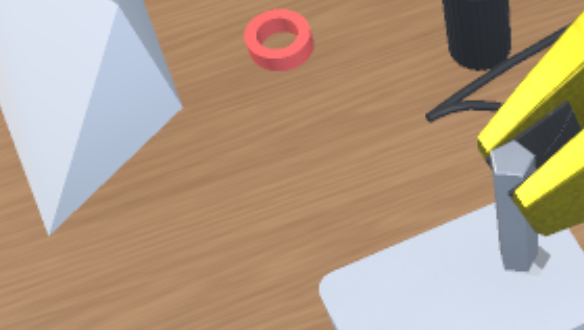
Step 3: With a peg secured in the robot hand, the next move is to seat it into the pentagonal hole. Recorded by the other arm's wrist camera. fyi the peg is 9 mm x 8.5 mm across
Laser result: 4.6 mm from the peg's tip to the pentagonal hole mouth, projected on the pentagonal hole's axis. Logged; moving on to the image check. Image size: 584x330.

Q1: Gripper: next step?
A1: Twist the peg 2 deg clockwise, as seen from its rear end. Move the peg 2 mm right and 3 mm away from the camera. Then push it straight in.
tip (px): (518, 257)
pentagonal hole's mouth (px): (528, 258)
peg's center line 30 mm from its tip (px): (513, 178)
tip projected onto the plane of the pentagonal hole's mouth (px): (519, 268)
